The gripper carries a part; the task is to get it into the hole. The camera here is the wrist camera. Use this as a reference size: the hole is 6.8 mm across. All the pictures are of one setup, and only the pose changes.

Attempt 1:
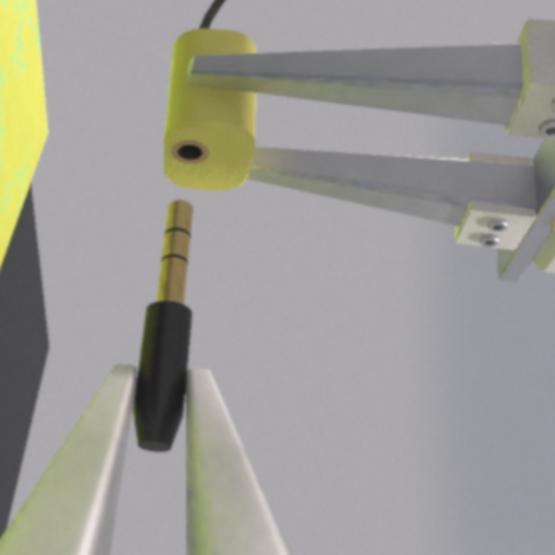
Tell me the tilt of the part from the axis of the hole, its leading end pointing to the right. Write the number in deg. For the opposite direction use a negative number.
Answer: 2
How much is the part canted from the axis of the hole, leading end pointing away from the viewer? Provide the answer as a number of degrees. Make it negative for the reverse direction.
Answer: 3
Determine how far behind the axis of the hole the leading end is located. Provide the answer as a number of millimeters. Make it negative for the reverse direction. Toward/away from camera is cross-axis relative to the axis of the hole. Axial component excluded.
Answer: -3.6
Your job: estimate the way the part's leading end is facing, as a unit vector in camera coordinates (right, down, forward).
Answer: [0.10, -0.83, 0.54]

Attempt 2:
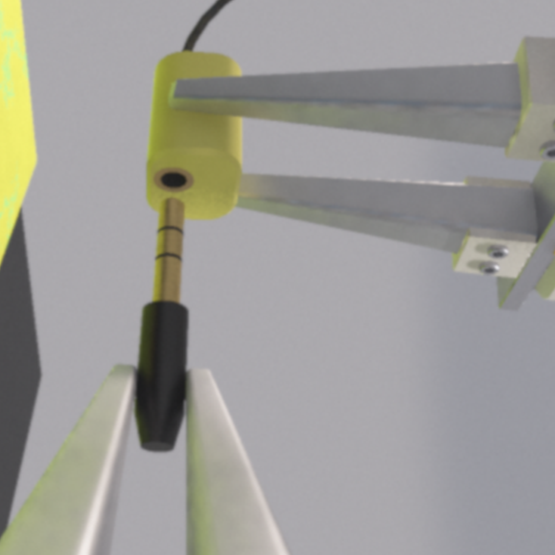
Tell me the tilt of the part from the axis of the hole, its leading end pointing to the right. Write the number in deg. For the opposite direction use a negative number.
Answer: 0
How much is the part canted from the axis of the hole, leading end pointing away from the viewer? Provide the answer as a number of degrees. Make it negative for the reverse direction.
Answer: 0
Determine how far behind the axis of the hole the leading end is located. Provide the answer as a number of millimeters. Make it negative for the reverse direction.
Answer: 0.0
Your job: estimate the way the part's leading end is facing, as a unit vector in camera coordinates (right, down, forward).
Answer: [0.05, -0.84, 0.53]

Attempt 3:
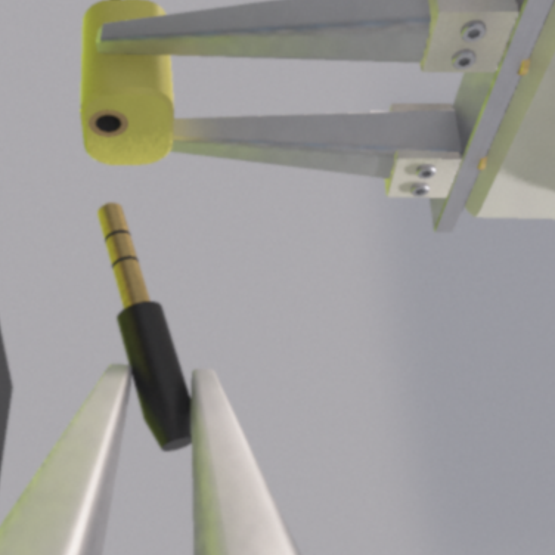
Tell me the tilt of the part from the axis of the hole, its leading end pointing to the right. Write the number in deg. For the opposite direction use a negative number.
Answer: -13
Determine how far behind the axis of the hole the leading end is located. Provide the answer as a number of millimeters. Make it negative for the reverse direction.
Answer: 5.0
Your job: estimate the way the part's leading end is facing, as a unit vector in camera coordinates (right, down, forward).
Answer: [-0.27, -0.81, 0.51]

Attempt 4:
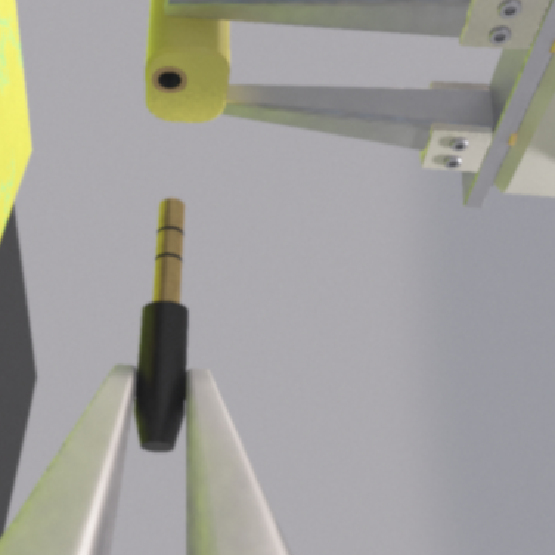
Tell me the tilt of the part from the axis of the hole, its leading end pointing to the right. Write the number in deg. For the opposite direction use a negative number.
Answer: 1
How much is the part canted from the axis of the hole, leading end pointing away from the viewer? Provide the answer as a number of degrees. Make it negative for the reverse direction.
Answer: 0
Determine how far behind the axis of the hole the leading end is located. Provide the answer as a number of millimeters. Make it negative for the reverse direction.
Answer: -2.5
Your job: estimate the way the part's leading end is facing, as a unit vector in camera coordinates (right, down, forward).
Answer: [0.05, -0.84, 0.53]

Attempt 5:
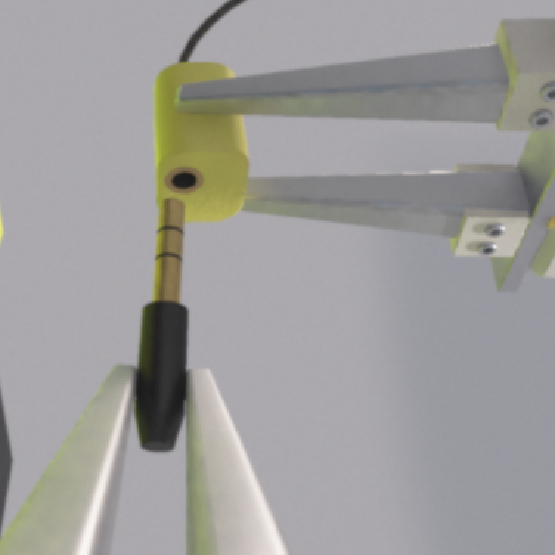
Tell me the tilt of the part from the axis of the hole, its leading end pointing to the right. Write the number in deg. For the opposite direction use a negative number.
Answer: 6
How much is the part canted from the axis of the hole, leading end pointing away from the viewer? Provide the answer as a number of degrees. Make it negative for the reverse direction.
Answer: -5
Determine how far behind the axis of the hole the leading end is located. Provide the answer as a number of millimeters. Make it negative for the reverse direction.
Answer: -4.2
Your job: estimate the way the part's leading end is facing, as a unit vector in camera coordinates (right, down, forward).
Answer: [0.05, -0.84, 0.53]

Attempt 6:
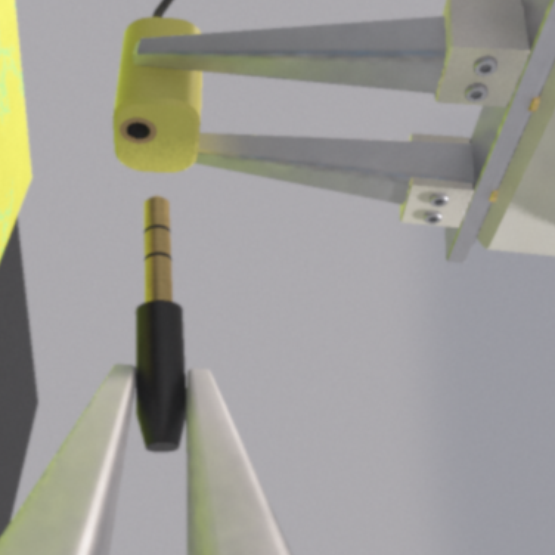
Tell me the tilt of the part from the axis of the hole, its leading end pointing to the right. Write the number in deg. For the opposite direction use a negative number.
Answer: -5
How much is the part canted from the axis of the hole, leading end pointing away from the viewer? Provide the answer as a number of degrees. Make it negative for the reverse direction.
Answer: -3
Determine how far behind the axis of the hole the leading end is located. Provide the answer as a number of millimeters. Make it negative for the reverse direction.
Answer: -5.6
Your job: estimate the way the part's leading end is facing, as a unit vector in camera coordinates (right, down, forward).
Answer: [-0.03, -0.85, 0.52]

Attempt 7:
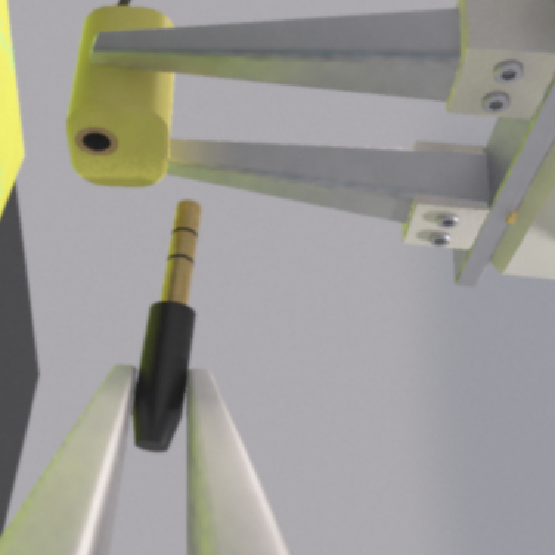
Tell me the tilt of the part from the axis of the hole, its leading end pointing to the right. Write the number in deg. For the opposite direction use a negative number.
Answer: 5
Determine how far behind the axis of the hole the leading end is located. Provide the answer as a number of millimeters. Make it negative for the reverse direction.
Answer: 13.1
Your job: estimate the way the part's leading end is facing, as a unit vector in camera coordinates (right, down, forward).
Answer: [0.14, -0.83, 0.53]

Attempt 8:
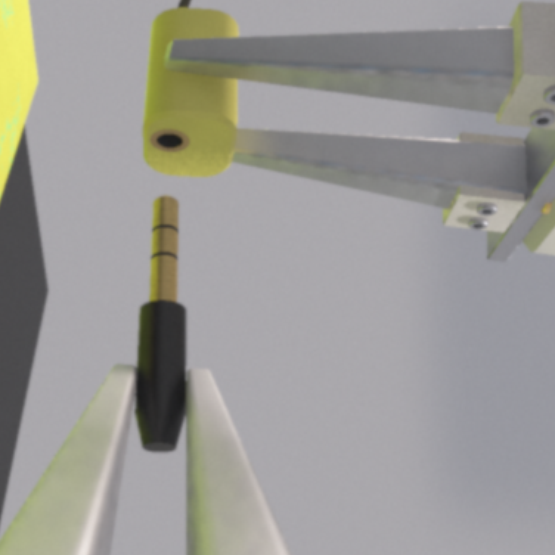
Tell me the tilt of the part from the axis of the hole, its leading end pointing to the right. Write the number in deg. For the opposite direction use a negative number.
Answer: -2
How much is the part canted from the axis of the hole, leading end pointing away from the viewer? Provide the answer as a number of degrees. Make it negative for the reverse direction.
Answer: 6
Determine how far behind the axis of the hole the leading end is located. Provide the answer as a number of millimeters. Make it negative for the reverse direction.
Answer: 0.0
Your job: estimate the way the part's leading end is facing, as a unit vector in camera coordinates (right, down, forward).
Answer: [0.02, -0.86, 0.52]
